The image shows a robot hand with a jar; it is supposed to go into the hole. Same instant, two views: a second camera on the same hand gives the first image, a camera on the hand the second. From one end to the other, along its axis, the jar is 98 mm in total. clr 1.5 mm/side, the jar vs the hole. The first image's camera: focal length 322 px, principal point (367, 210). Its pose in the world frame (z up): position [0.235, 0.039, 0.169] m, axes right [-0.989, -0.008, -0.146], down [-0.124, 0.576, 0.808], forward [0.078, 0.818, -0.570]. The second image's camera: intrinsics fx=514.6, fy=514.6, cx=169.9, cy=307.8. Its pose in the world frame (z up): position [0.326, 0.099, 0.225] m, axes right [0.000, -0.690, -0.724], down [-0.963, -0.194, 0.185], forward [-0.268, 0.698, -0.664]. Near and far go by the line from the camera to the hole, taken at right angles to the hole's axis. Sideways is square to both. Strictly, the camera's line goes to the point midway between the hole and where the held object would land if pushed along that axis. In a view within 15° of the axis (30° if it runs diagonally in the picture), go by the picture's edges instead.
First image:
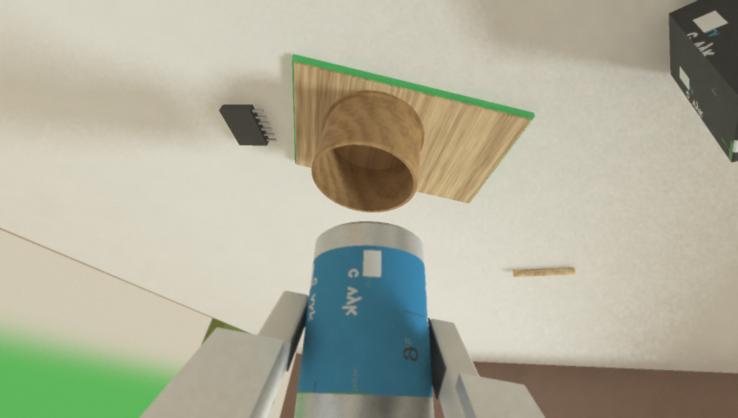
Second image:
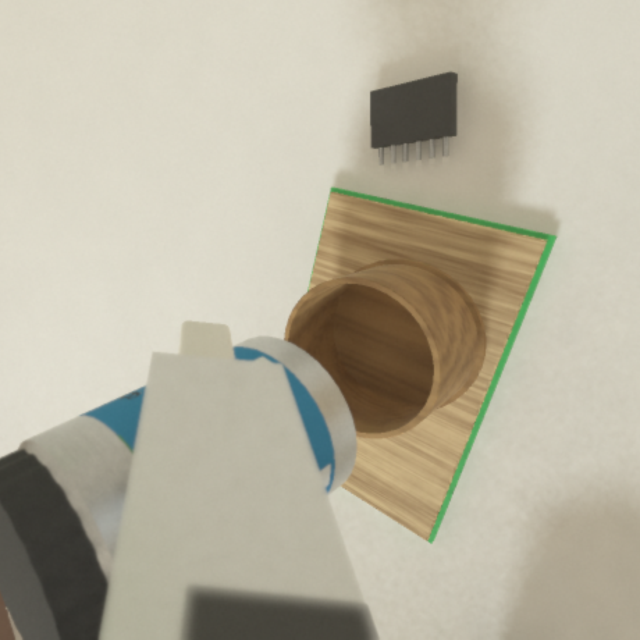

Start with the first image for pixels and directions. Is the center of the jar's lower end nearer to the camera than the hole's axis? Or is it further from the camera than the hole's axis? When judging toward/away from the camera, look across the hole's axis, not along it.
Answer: further
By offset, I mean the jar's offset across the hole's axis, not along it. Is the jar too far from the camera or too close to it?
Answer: Too far from the camera, by 1.3 mm.
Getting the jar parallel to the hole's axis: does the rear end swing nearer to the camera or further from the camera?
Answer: nearer
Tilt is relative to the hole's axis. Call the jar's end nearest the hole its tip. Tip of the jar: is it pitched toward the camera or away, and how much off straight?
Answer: Toward, 4°
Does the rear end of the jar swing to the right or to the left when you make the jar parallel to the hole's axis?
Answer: left
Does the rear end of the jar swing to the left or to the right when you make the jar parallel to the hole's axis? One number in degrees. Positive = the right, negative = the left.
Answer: -7
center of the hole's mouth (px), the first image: (363, 181)
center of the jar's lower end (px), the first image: (369, 244)
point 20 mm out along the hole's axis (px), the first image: (358, 209)
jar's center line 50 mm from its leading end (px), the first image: (366, 347)
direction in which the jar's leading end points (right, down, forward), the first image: [0.03, -0.86, 0.50]
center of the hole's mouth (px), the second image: (353, 359)
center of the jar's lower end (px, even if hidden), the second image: (286, 412)
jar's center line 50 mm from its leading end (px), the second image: (172, 482)
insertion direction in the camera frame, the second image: [0.72, -0.18, 0.66]
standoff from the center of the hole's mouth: 40.0 mm
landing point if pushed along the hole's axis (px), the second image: (345, 379)
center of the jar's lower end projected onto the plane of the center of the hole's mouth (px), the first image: (378, 186)
